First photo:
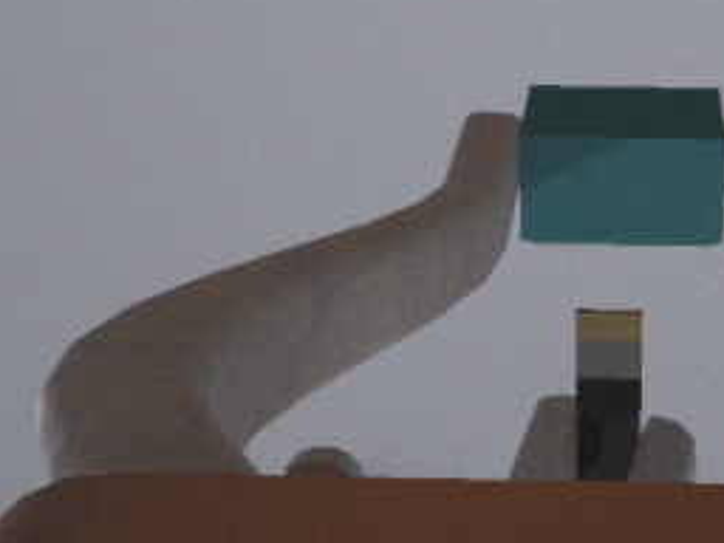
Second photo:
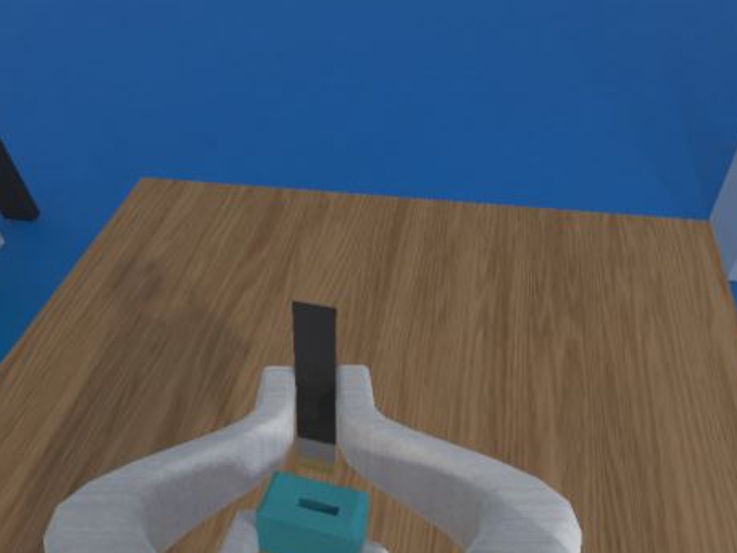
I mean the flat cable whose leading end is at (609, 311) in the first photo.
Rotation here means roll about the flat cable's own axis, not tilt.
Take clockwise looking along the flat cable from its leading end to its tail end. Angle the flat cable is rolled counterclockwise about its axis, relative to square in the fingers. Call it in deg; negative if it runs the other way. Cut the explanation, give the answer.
16
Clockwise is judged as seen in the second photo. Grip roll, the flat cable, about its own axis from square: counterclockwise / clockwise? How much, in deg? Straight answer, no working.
16° clockwise
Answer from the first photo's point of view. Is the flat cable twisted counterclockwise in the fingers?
Yes
